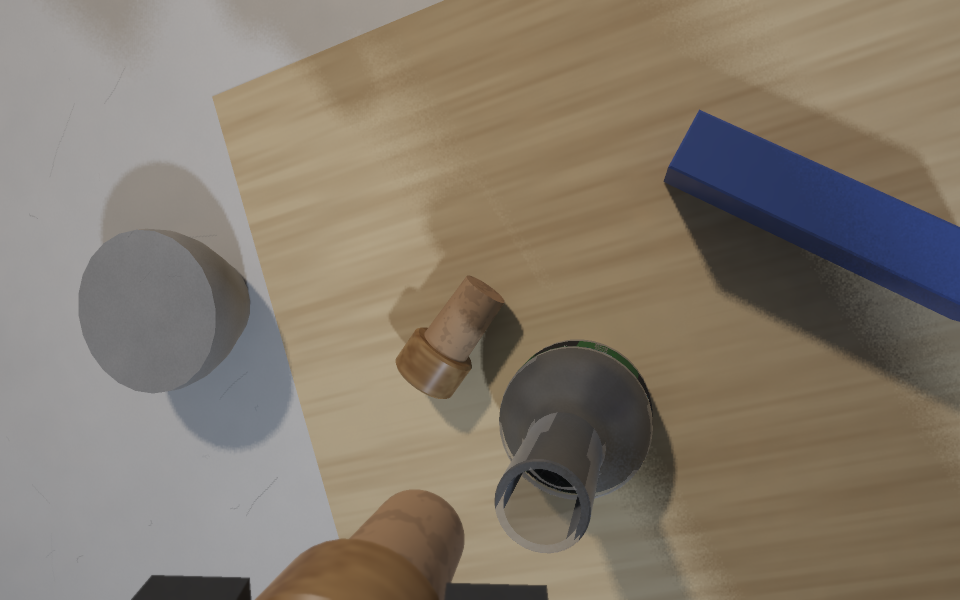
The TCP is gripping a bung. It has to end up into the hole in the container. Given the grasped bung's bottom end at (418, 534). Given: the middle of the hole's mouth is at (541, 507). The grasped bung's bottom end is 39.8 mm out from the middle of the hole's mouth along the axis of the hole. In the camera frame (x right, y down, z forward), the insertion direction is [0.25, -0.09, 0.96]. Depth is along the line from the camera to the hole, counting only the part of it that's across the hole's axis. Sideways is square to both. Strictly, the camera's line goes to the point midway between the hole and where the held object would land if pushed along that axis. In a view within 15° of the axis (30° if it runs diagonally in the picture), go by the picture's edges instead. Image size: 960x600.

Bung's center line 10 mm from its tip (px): (399, 564)
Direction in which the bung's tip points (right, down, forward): [0.20, -0.10, 0.98]
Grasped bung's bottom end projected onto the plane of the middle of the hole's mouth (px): (478, 456)

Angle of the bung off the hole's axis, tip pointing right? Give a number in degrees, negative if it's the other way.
-2.8

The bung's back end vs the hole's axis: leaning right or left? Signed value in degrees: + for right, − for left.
2.8

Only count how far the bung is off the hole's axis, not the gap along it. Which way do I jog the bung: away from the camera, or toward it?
away

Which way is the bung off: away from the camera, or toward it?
toward
